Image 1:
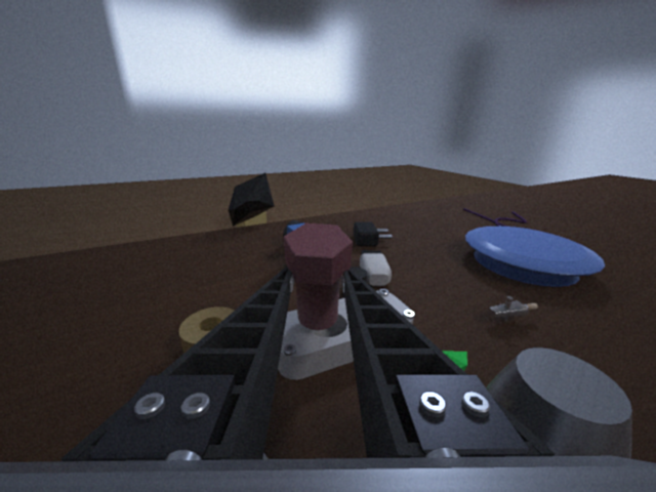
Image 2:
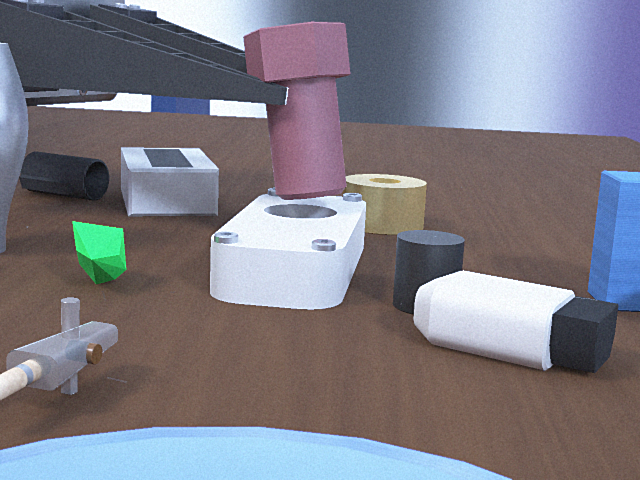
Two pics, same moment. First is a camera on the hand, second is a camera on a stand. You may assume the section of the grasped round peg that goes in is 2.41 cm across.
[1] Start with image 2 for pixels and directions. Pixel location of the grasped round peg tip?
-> (311, 195)
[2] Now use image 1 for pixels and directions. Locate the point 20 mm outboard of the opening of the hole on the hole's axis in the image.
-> (327, 295)
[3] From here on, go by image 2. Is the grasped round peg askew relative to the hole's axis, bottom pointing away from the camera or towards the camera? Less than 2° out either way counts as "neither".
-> towards
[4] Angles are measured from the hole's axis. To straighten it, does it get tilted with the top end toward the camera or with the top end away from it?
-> Top toward
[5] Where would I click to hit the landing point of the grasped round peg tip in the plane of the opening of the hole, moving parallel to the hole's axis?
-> (311, 209)
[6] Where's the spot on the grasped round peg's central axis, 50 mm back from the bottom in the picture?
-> (295, 46)
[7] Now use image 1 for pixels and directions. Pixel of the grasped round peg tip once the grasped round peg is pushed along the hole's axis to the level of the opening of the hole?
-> (317, 322)
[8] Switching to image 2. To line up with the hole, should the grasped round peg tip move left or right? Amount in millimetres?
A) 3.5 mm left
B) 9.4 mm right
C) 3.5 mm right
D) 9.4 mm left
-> A
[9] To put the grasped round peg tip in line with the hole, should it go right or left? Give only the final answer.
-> left
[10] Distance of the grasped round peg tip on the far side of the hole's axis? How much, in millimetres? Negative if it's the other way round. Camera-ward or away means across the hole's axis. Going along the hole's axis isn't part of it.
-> 4.4
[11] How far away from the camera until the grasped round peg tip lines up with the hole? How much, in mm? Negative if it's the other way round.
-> -4.4
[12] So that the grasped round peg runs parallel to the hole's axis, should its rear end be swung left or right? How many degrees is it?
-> right, 9°
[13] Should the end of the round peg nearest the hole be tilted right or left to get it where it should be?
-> left
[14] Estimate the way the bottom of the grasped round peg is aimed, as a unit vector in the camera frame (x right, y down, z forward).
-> [0.11, 0.99, 0.12]
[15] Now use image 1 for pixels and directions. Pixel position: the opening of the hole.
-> (327, 323)
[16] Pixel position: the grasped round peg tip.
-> (317, 316)
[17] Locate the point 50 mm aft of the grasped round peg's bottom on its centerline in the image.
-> (317, 247)
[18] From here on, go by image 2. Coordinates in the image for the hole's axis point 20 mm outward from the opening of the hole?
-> (303, 151)
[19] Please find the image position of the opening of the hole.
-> (300, 211)
